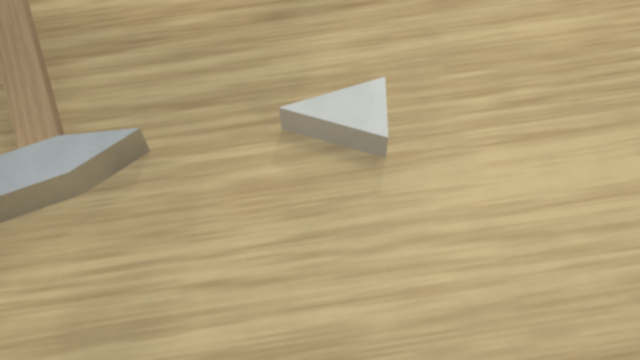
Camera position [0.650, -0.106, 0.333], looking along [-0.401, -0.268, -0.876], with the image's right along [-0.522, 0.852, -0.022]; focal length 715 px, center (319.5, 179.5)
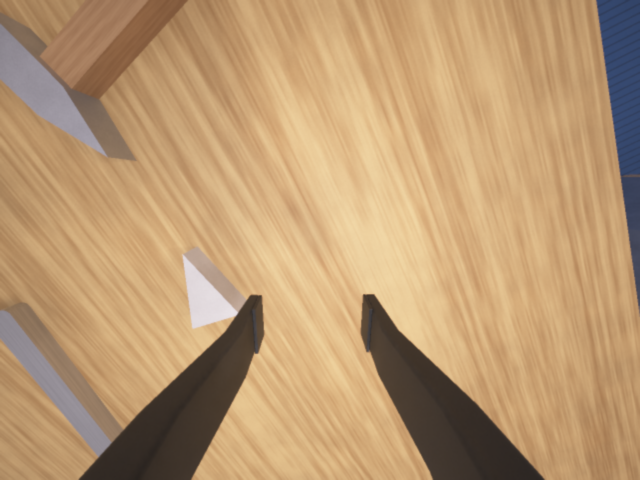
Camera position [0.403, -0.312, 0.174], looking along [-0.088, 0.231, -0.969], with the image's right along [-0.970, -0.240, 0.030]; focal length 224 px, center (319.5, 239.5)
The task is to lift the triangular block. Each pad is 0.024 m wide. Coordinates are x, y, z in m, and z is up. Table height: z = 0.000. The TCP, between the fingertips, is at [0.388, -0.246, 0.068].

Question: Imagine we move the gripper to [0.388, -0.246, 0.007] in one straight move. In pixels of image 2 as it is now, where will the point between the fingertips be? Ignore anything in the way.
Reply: [312, 270]

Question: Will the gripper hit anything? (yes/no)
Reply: no

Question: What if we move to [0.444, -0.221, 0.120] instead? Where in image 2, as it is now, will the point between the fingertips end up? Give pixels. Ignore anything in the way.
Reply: [120, 443]

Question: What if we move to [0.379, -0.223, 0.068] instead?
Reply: [317, 354]
